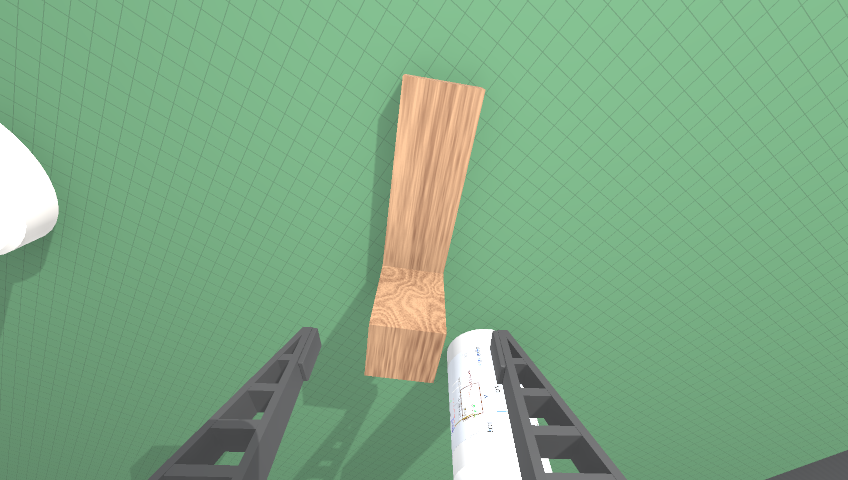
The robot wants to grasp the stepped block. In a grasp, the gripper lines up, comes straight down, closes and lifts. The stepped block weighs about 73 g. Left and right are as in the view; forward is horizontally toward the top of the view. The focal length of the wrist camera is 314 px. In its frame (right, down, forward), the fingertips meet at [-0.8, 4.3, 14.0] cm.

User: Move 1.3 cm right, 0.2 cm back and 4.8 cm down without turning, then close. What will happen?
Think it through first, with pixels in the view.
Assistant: Open fingertips: [367, 275] and [498, 277]
Their height above the table: 1.6 cm
Way in: clear.
The fingers overlap it by 4.3 cm from their tips.
Width at the pads: 3.6 cm
Once gripped, the pads press on it head-on.
Weight: about 73 g
Center of mass: [413, 270], 0.8 cm horizontally from the middle of where it's gripped
The pads can hold that.
Answer: It's held firmly, and lifts cleanly.

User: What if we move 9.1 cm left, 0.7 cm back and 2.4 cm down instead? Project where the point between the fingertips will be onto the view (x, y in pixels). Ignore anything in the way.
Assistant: [235, 308]

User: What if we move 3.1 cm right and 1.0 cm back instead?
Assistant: [472, 354]

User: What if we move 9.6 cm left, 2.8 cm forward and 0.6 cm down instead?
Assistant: [176, 275]

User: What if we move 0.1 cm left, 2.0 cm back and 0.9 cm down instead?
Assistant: [405, 352]

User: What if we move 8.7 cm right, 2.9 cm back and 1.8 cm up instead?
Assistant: [603, 418]

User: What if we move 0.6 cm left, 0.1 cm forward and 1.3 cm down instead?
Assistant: [395, 315]

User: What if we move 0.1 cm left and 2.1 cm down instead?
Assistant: [406, 305]

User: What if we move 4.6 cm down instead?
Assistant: [410, 274]
